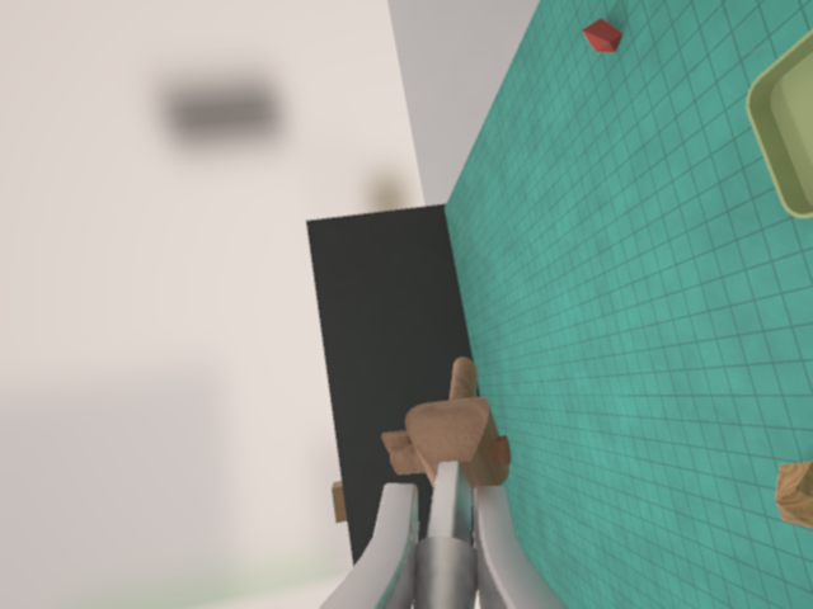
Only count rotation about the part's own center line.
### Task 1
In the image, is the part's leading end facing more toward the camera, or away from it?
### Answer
away

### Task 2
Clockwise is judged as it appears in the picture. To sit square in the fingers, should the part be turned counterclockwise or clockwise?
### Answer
clockwise
